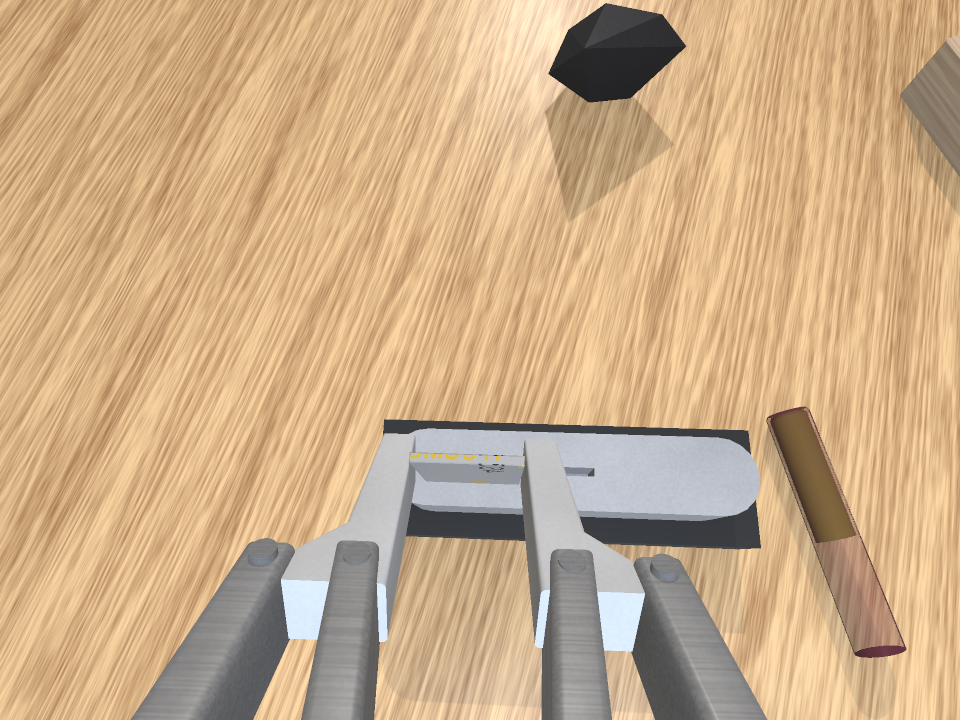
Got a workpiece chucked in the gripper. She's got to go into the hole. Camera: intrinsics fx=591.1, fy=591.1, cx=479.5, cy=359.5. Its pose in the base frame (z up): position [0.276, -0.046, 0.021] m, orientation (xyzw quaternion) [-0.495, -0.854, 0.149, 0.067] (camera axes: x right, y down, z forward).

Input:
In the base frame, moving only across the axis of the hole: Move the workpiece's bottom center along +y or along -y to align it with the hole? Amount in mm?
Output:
+y, 16.6 mm

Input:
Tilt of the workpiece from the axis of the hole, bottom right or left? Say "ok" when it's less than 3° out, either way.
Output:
ok

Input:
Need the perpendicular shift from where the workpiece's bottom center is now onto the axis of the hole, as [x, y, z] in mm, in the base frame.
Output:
[-14.2, 16.6, 0.0]

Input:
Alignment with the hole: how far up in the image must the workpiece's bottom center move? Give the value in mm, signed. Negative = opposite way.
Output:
+4.0

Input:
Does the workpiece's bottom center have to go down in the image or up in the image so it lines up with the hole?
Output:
Up

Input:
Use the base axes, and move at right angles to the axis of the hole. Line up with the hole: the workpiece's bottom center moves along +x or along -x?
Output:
-x

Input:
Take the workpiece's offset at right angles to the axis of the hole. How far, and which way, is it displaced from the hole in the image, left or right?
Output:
21.5 mm left

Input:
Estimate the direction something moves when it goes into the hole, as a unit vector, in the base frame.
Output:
[0.00, 0.00, -1.00]

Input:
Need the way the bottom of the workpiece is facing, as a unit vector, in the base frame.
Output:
[0.00, -0.01, -1.00]

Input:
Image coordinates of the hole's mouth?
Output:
(550, 470)

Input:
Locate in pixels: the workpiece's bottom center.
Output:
(472, 479)

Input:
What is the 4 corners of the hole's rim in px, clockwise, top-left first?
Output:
(507, 465), (594, 468), (594, 476), (507, 473)

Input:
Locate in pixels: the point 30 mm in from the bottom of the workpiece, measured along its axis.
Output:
(467, 460)

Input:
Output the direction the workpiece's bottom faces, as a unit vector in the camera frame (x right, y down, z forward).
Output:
[0.03, 0.32, 0.95]

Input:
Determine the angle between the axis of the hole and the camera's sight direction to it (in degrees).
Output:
9°

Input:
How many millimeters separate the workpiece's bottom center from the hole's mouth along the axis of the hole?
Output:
Can't tell exactly when looking along the axis: probably 0 to 17 mm. A side view would settle it.

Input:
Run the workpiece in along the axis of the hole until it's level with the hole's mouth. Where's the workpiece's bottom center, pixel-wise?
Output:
(474, 485)

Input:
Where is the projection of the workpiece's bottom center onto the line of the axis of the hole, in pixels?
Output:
(555, 463)
